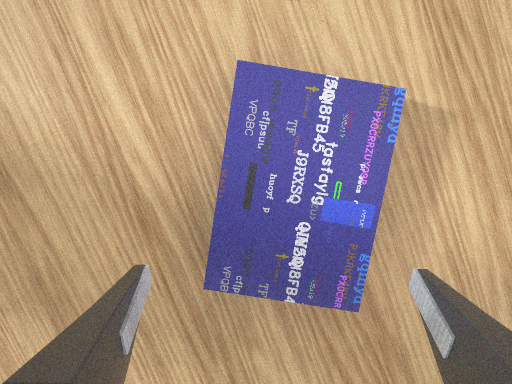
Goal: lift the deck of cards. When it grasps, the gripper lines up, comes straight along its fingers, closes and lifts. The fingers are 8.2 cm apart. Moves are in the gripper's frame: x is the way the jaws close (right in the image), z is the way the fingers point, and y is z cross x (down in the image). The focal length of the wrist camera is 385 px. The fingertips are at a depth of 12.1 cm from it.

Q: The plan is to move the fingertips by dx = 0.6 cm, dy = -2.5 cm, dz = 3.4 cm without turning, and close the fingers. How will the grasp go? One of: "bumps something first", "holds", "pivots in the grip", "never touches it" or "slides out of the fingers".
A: holds

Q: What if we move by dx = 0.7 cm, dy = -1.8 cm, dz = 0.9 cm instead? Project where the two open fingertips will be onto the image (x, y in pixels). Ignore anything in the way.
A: (173, 210) and (435, 215)

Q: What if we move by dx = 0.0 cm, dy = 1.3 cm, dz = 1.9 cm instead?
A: (166, 266) and (385, 270)
